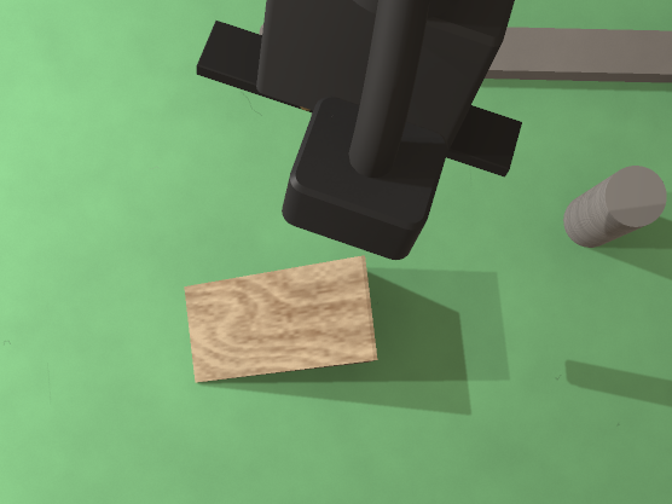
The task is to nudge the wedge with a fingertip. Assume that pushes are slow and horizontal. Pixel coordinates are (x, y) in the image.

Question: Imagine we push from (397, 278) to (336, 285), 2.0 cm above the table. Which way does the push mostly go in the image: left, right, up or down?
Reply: left

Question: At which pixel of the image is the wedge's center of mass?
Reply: (303, 319)

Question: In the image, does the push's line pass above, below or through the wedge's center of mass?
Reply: Above it

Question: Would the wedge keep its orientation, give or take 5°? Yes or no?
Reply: No
